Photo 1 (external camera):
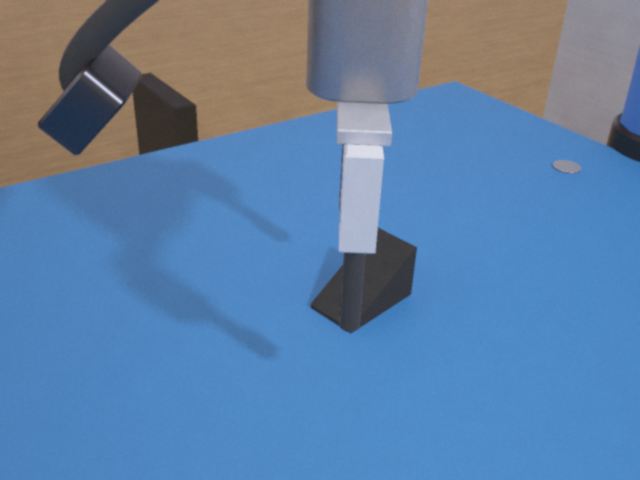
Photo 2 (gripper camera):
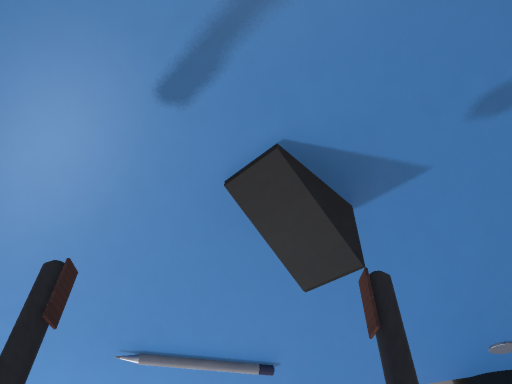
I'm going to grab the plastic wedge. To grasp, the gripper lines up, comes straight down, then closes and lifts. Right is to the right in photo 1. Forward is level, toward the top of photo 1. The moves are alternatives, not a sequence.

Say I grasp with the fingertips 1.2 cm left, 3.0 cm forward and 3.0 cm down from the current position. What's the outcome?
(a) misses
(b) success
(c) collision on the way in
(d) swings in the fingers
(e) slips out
a

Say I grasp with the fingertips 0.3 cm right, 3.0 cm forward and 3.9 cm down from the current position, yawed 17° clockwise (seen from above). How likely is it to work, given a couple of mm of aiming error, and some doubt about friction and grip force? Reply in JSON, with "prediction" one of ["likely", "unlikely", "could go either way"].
{"prediction": "unlikely"}

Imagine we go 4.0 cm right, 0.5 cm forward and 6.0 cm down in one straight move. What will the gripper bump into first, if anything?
The plastic wedge

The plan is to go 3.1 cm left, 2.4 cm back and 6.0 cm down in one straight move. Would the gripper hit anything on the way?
Yes

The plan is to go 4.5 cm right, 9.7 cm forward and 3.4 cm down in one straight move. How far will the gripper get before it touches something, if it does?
About 8.5 cm
